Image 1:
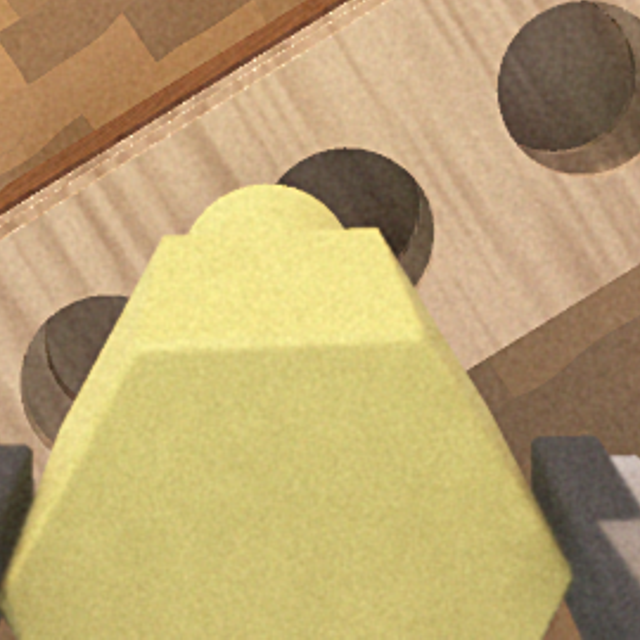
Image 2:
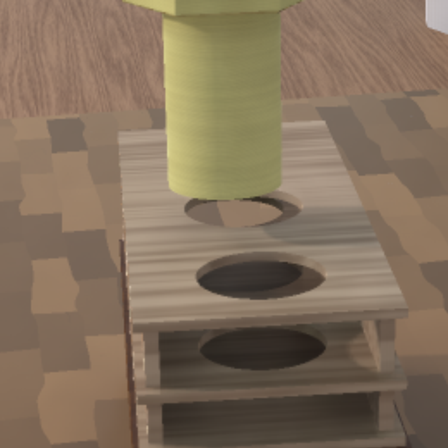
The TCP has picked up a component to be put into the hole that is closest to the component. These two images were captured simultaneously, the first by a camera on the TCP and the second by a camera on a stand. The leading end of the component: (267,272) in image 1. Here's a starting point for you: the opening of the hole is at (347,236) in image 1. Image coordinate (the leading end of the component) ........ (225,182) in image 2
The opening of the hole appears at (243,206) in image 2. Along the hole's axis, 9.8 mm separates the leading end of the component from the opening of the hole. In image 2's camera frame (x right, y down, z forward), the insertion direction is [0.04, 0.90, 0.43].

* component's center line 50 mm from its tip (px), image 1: (279,467)
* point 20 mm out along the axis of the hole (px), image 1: (359,285)
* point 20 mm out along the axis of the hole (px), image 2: (241,122)
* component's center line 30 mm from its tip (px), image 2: (222,48)
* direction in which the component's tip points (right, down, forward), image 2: [0.03, 0.91, 0.41]
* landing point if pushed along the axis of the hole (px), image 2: (226,224)
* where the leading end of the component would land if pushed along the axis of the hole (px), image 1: (267,249)
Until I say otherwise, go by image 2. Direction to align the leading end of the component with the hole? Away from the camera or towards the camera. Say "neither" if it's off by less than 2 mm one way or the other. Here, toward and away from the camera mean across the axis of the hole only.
away
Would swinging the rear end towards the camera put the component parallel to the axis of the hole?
yes
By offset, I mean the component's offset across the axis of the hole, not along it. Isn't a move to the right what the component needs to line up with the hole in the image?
Yes
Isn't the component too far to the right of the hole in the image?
No
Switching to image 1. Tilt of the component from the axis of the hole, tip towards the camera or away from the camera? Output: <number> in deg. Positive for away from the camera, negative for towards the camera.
0
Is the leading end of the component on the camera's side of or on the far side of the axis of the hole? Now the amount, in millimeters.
far side, 0.5 mm
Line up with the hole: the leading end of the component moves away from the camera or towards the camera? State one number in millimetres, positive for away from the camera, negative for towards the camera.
-0.5
